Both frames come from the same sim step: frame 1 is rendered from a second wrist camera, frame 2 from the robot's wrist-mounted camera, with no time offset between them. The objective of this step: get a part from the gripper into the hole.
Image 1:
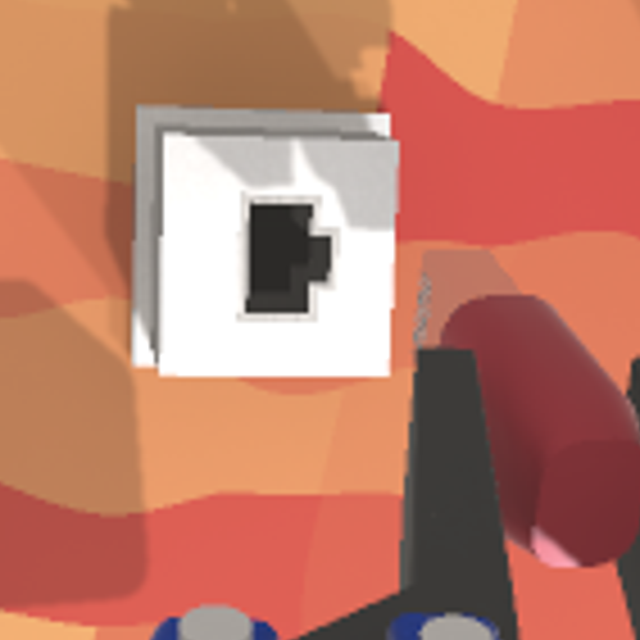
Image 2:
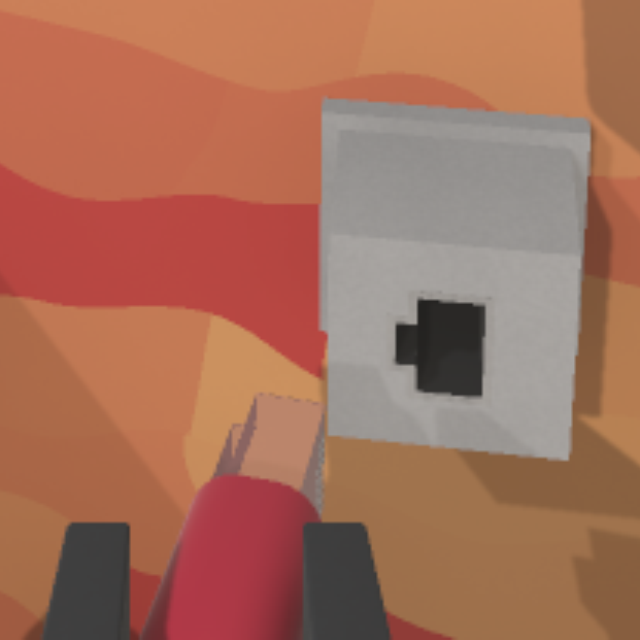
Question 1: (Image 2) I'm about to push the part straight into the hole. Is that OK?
Not yet. Tilt the part's tail end 6° right and 15° away from the camera, pivoting on its leading end. Shift the part 15.0 mm right and 1.3 mm away from the camera. Then slide it straight in.
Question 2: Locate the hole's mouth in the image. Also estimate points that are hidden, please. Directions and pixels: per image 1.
(279, 258)
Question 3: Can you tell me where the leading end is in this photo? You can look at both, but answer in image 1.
(447, 301)
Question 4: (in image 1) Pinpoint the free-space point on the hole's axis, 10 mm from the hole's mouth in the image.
(291, 271)
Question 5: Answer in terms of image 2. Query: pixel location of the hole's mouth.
(450, 348)
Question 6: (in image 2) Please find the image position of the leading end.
(289, 456)
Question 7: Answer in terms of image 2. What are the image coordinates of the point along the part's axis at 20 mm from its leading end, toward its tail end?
(244, 602)
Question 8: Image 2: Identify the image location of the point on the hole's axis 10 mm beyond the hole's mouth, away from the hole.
(449, 429)
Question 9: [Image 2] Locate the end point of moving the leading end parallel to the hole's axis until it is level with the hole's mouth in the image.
(305, 320)
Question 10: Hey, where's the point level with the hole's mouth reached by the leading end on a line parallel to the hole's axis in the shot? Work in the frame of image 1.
(414, 277)
